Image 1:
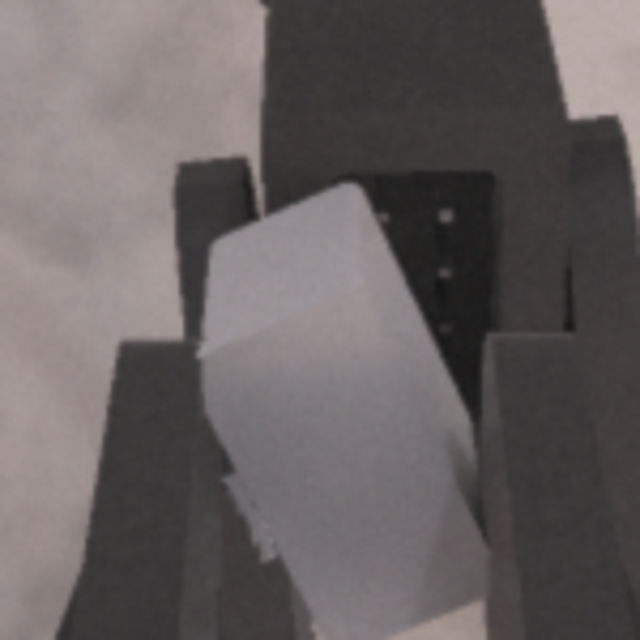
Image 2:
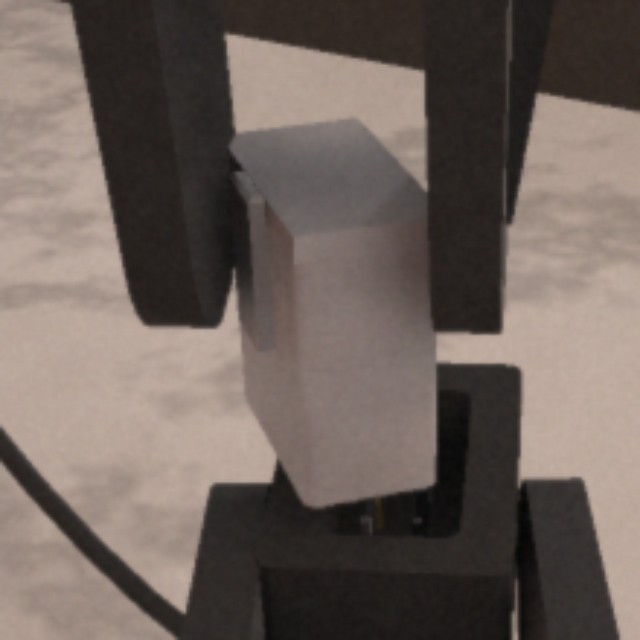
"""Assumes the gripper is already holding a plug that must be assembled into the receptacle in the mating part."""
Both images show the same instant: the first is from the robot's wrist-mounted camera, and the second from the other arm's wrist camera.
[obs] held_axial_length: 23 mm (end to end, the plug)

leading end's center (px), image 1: (342, 338)
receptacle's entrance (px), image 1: (415, 311)
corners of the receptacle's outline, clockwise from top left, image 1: (326, 173), (503, 169), (497, 441), (332, 444)
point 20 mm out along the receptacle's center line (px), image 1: (426, 461)
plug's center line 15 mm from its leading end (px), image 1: (345, 427)
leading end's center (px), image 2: (336, 440)
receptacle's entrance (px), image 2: (397, 458)
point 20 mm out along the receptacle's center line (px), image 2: (391, 244)
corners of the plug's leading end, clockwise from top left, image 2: (242, 396), (362, 376), (439, 487), (306, 512)
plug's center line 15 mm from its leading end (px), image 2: (330, 270)
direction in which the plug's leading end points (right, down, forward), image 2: [0.01, 0.80, 0.60]
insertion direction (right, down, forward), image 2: [0.03, 0.73, 0.68]
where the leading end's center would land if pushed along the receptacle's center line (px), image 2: (337, 462)
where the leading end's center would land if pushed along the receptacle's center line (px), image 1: (342, 323)

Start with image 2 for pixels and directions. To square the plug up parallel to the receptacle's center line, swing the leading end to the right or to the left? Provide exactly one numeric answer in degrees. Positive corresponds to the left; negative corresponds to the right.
-1

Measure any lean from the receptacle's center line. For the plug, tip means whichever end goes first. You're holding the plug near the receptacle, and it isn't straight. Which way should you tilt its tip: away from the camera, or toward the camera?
away

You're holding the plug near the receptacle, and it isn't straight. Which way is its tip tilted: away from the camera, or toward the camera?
toward

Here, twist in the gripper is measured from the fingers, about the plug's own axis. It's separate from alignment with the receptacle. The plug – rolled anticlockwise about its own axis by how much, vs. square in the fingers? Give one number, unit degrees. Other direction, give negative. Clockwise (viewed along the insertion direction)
+24

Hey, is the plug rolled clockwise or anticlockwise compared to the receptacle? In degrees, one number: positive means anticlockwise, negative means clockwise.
+24

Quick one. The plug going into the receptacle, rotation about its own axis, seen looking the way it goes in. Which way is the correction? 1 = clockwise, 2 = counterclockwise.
1

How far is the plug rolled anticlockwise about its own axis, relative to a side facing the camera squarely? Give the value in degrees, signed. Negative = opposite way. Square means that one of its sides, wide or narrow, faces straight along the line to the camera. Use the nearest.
+16

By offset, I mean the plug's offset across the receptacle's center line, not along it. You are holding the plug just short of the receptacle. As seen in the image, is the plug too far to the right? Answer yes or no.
No

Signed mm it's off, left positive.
5.0 mm

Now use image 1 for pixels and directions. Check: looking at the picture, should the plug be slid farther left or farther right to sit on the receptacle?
Farther right
